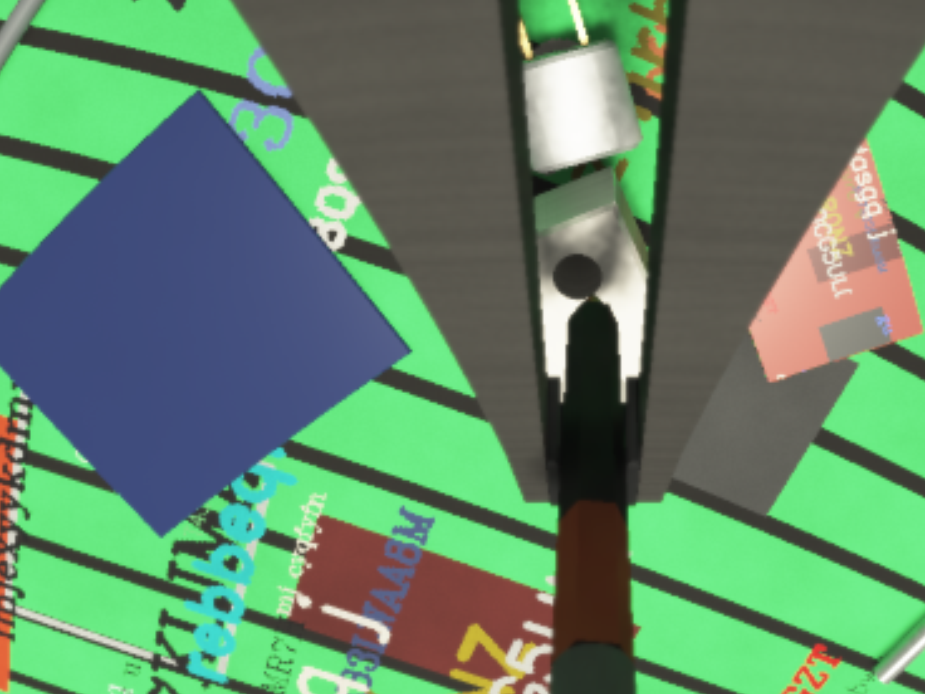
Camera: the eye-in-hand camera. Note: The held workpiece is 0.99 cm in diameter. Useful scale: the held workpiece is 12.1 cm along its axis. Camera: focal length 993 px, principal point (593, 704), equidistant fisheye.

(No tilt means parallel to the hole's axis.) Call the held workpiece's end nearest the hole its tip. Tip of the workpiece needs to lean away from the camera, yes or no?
Yes
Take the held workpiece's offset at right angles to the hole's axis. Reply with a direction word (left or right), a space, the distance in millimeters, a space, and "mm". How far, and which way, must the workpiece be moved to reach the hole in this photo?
left 3.3 mm
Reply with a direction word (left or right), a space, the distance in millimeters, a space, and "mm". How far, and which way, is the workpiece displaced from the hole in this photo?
right 3.3 mm
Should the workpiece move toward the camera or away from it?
toward
